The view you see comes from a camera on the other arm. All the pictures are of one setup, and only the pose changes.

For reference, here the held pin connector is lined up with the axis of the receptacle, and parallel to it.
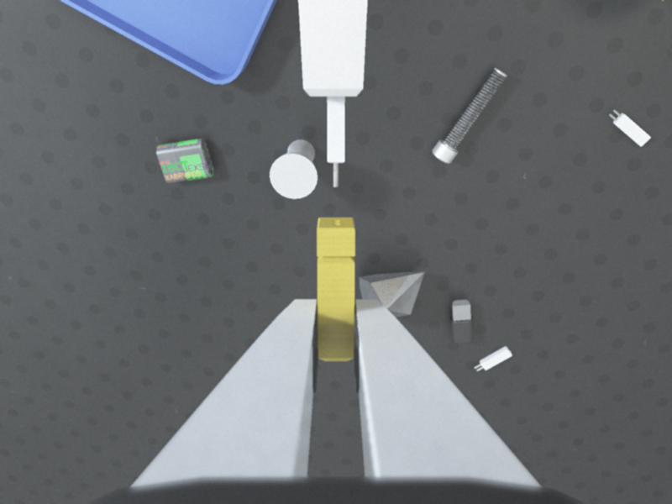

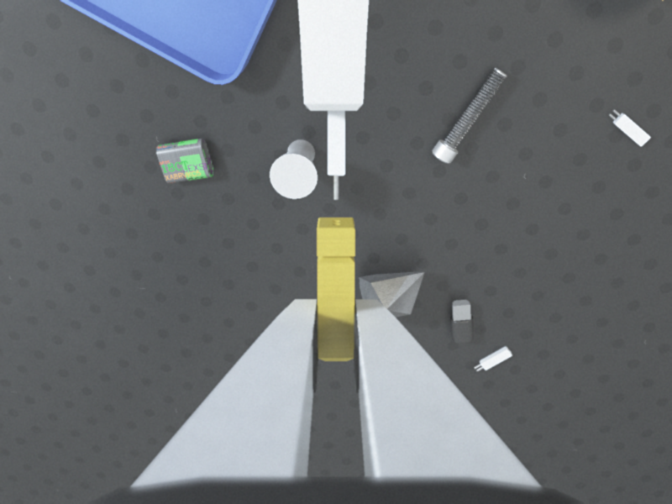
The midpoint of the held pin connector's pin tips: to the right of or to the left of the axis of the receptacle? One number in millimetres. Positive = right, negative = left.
+0.1

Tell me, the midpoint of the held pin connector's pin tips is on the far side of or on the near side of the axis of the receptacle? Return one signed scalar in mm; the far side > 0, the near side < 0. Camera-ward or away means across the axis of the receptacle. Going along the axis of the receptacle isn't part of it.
+0.1

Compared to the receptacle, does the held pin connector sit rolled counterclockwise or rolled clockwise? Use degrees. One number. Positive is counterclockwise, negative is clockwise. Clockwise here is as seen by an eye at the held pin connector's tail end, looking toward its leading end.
0

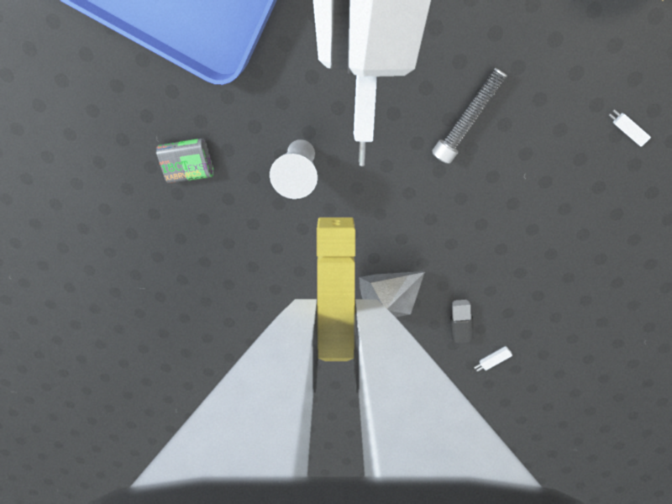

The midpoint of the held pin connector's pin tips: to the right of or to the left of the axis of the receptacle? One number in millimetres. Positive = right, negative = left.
+7.1

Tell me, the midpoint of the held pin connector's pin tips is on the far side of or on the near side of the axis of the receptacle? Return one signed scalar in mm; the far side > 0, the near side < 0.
-0.8

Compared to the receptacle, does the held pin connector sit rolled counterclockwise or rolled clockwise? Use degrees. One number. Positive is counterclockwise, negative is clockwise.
+1

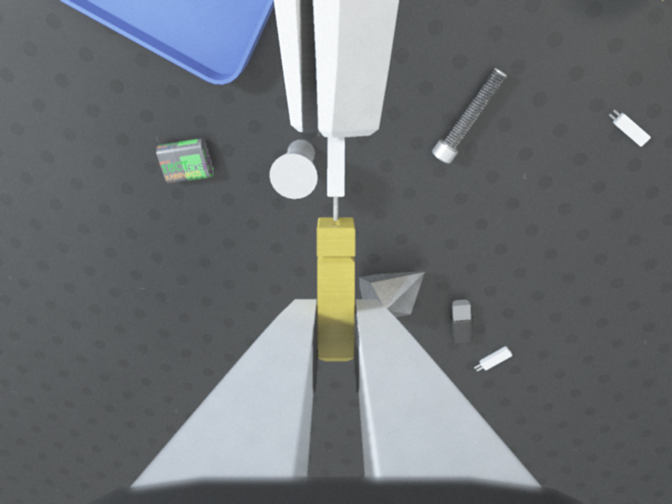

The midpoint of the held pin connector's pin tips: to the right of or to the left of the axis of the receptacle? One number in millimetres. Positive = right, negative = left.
0.0

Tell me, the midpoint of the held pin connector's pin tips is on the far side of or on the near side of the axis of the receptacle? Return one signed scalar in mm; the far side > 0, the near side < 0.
+2.7

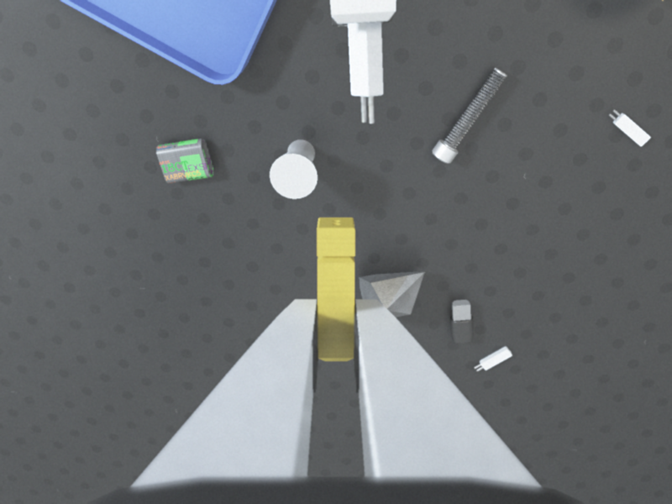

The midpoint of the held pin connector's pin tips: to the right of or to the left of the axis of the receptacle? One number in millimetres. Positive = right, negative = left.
+8.6

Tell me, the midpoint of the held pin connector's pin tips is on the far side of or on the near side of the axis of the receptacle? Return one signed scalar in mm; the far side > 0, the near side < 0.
-4.3

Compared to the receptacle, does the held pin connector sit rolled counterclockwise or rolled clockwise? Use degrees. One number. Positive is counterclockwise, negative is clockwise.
+31

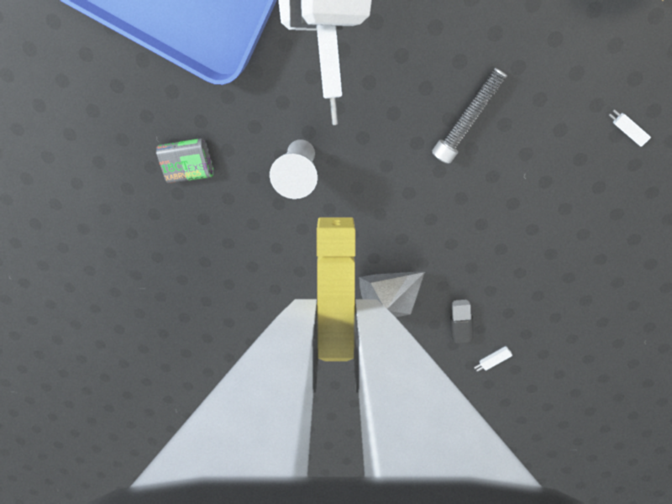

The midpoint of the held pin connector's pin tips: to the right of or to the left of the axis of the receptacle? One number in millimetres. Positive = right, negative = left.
-0.2

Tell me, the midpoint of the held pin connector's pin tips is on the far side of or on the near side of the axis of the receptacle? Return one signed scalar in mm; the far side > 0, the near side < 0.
-3.0

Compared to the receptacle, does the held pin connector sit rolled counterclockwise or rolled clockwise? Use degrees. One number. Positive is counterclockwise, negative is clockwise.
+1

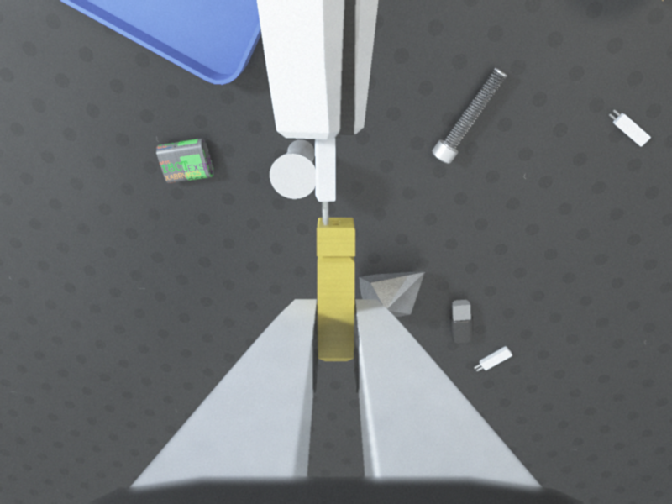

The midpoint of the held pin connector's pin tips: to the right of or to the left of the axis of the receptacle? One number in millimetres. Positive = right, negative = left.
-3.0

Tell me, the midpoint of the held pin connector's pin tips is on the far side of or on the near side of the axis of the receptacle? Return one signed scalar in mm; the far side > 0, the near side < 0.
-1.1

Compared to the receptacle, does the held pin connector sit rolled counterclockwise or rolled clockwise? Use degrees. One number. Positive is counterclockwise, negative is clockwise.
+7
